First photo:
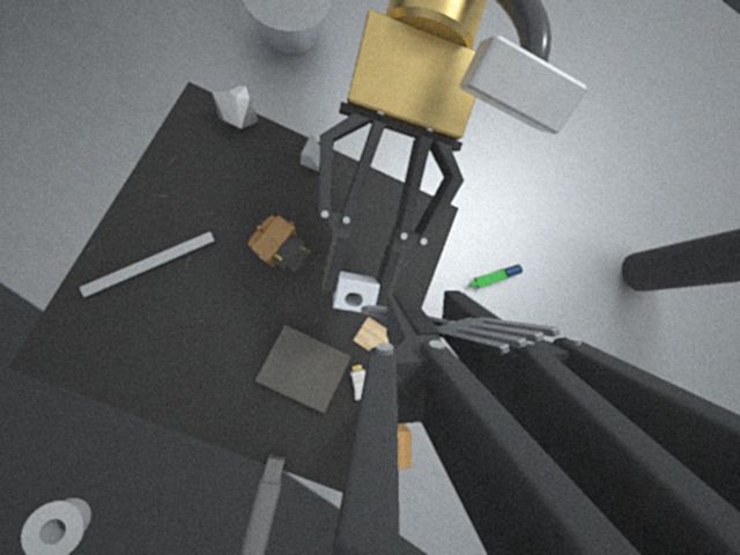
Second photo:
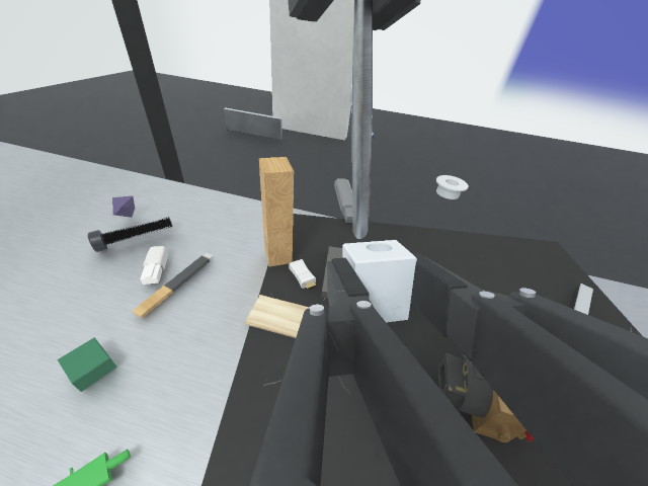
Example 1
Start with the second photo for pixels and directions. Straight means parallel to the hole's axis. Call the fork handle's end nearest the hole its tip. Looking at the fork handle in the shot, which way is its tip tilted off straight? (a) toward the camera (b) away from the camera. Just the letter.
b
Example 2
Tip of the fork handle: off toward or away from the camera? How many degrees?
Away, 14.7°
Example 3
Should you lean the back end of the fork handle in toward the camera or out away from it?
away
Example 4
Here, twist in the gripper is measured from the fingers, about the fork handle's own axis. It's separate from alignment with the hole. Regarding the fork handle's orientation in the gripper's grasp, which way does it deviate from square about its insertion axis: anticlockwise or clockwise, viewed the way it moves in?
Anticlockwise
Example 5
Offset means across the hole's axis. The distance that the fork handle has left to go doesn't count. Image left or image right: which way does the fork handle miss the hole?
Image left
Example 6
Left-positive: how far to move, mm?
-9.6 mm
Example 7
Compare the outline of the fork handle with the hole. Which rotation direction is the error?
Counterclockwise
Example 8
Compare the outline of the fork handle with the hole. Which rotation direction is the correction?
Clockwise
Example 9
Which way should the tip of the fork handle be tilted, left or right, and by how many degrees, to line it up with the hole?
Left, 1.6 degrees
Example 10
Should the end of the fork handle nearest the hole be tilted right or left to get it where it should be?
left
